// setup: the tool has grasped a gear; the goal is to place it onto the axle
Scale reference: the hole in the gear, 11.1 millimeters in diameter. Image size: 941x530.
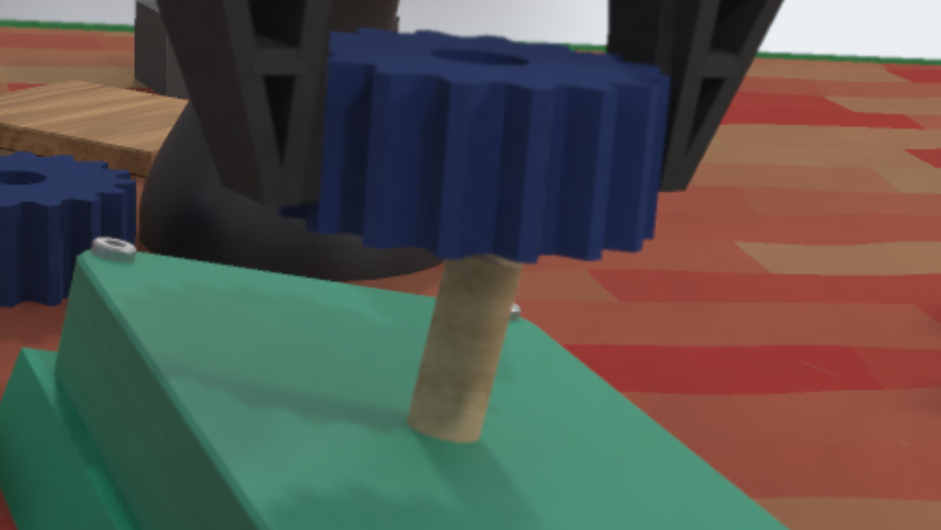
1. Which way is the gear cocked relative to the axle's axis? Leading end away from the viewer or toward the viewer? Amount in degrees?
away, 2°
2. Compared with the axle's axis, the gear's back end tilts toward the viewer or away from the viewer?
toward
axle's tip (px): (486, 254)
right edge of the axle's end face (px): (523, 263)
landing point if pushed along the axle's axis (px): (454, 269)
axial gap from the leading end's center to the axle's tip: 6 mm
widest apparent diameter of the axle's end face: 76 px
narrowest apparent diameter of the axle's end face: 14 px
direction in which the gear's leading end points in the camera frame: [-0.11, 0.96, 0.27]
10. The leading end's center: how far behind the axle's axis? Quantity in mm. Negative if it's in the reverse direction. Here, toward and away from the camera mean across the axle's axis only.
-13
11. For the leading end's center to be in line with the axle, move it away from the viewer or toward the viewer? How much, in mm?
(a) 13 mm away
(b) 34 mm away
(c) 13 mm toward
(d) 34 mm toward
a
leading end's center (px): (466, 218)
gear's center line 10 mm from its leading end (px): (473, 131)
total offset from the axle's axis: 14 mm
